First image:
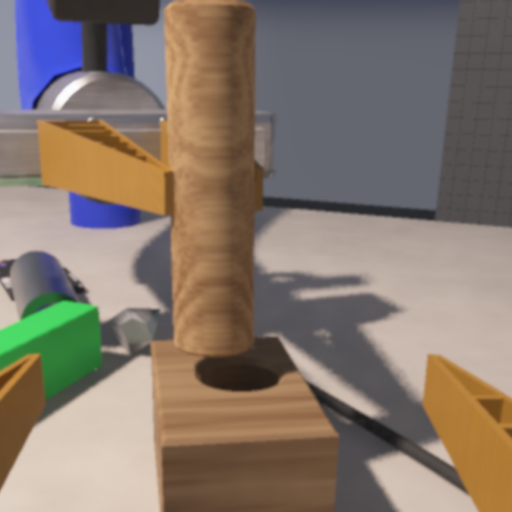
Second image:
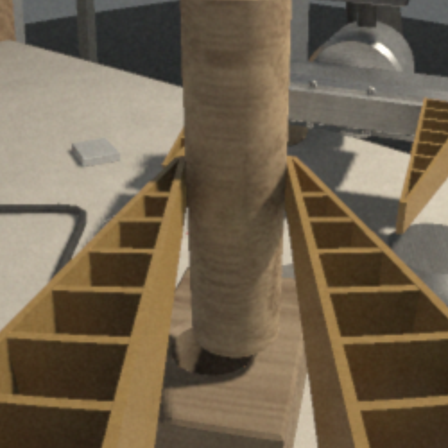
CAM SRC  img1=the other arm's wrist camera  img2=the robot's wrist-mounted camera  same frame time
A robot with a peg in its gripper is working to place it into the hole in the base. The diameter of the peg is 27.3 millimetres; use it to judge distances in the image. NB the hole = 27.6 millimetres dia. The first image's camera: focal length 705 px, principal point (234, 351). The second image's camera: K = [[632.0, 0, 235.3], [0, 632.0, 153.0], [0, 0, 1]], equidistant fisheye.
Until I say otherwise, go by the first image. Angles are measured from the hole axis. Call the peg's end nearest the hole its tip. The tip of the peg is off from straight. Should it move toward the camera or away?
away
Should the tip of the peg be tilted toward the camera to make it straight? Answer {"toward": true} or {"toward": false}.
{"toward": false}
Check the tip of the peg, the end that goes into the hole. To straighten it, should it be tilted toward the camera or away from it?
Away from it
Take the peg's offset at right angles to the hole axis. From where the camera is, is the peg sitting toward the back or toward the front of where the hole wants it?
back
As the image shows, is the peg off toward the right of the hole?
No
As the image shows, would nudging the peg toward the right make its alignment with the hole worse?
No
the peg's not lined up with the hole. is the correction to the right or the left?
to the right
